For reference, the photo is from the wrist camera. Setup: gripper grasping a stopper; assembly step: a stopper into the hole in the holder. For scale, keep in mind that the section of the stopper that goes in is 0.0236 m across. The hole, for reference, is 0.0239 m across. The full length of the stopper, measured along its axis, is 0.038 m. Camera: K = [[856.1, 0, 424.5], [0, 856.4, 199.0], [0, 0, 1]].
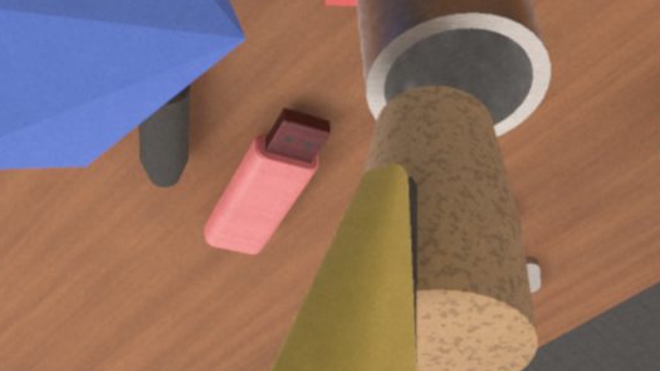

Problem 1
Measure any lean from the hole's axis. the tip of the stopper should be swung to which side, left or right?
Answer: left
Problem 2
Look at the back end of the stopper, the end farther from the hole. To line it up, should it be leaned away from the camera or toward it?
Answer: Away
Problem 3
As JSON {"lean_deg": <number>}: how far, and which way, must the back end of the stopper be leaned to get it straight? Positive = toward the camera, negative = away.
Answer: {"lean_deg": -4}
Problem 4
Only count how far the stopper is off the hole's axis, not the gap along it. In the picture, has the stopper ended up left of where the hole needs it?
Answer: Yes
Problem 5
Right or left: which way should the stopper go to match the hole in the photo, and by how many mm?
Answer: Right, 5.0 mm
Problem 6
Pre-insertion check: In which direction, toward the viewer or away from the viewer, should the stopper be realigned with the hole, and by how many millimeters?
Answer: Toward the viewer, 0.8 mm
